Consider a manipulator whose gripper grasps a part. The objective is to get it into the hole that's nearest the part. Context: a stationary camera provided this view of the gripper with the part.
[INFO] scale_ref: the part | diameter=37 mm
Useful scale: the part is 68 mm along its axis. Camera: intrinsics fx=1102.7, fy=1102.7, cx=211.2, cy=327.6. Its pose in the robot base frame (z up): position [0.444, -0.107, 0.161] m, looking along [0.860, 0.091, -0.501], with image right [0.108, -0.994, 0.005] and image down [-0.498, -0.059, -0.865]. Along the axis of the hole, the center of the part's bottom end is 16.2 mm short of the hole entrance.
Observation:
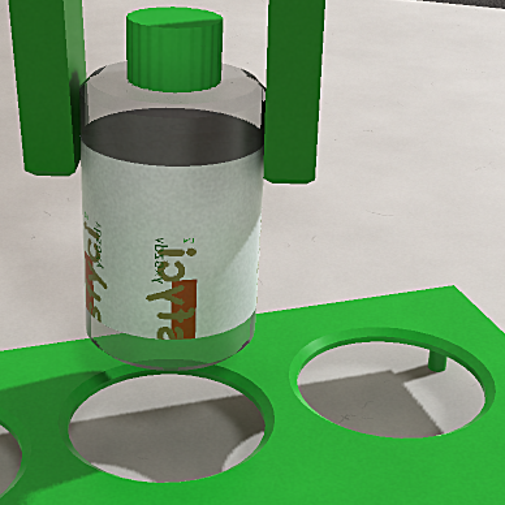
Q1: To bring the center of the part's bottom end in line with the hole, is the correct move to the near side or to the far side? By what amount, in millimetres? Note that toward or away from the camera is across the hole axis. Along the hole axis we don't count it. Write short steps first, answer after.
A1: Bottom at [170, 333], hole at [166, 415]
Gap along the axis ≈ 16.2 mm
Pushed straight in, it lands at [171, 394]
Its miss has a component of 20.9 px to the far side
Scale that way ≈ 2.51 px/mm
Offset = 20.9 / 2.51 = 8.3 mm
Answer: 8.3 mm to the near side
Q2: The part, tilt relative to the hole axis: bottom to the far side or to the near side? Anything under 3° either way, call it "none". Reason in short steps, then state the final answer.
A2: If it were straight, the part would be seen about 60° from end-on
It's seen about 62° from end-on
Its upper end leans 62 - 60 = 2° to the far side, so its bottom points to the near side
Answer: none
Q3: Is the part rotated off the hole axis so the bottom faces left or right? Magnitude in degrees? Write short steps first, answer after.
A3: Bottom at [170, 333]
50 mm back along its center line: [173, 111]
If it were straight, that would be at [167, 113]
The difference has a component of 6.6 px right
At about 5.06 px/mm, that's 6.6 / 5.06 = 1.3 mm
Its upper end leans asin(1.3 / 50) = 1° that way, so its bottom points left
Answer: 1° left
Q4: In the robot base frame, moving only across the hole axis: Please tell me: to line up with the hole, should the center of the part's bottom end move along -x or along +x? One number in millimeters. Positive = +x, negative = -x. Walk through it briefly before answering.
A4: Move right ≈ -1.1 mm, along [0.15, -0.99, 0.00]
Move to the far side ≈ -8.3 mm, along [0.99, 0.15, 0.00]
x: -1.1 × 0.15 + -8.3 × 0.99 = -8.4 mm
Answer: -8.4
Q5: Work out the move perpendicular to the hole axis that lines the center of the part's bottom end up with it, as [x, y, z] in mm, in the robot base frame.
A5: [-8.4, -0.1, 0.0]
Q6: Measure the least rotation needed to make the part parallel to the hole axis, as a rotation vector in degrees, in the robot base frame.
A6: [-1, -2, 0]
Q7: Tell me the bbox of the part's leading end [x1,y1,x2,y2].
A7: [95, 299, 245, 370]
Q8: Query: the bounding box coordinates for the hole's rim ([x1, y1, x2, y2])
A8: [67, 363, 265, 476]
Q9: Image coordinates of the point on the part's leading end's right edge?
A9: [245, 333]
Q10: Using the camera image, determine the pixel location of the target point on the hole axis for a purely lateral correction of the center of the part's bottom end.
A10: [165, 352]
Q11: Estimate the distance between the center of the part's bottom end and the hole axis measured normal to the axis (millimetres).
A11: 8.4
